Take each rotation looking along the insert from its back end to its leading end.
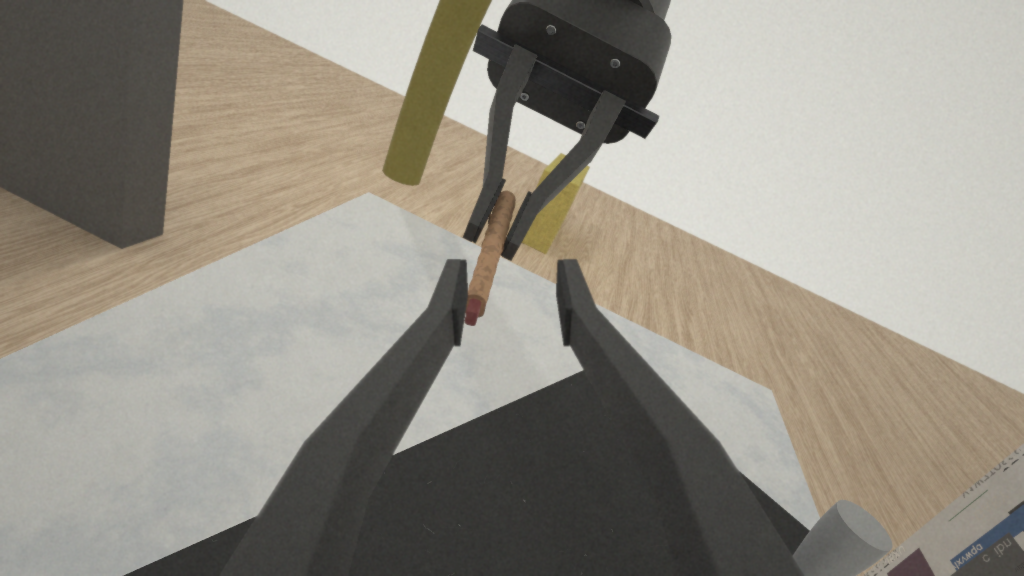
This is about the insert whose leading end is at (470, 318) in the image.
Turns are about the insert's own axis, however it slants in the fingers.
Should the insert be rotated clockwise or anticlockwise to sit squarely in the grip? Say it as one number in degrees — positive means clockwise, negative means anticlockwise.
-10
